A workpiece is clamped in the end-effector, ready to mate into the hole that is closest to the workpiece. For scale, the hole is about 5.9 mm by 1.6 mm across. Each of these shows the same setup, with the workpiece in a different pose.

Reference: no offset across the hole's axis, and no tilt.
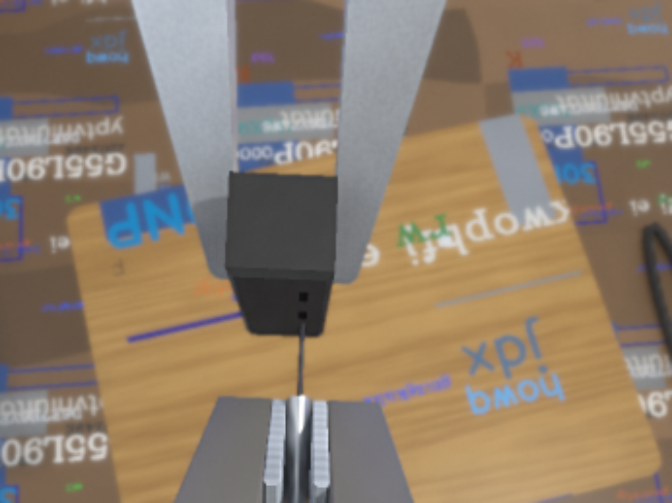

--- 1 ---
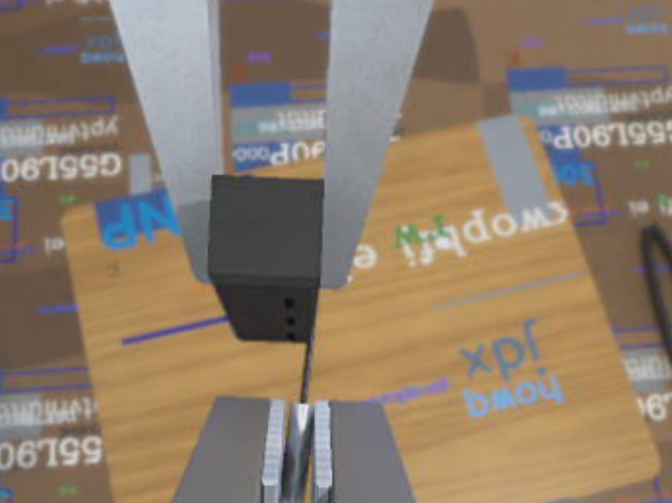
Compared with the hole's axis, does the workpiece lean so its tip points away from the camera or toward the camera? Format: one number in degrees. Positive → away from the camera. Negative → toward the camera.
-9
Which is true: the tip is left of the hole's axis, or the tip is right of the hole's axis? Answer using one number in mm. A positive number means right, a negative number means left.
3.7
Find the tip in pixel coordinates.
(311, 328)
